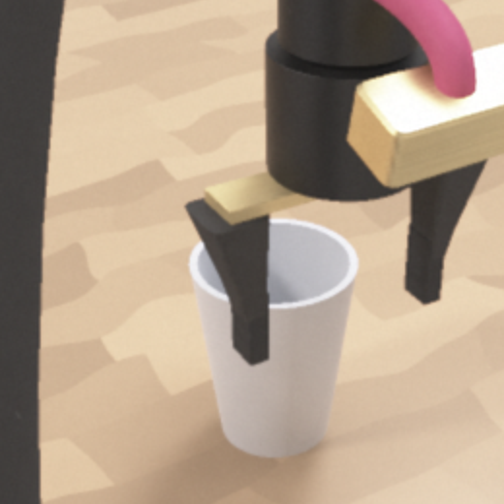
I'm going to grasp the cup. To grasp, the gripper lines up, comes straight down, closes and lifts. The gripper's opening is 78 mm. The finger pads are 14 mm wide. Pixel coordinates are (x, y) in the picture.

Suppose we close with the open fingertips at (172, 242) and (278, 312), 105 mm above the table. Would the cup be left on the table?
Yes.
